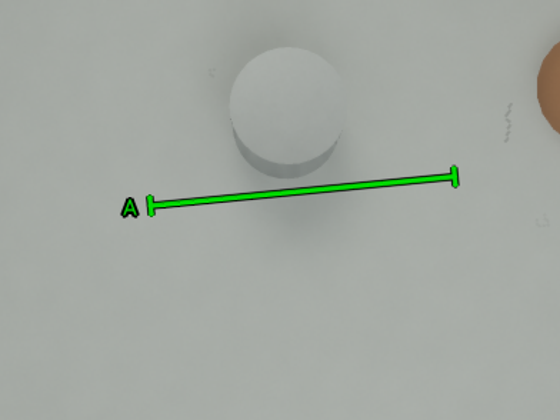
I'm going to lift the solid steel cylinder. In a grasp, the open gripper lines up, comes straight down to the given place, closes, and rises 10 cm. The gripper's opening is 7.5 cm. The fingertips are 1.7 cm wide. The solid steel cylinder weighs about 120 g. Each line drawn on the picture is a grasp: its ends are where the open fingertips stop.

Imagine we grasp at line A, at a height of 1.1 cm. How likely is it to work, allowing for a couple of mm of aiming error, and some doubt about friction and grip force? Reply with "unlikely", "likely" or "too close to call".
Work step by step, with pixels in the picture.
Open fingertips: (150, 205) and (454, 176)
Way in: clear.
The fingers overlap it by 1.4 cm from their tips.
They only catch its edge, so the first finger pushes it aside.
Answer: unlikely
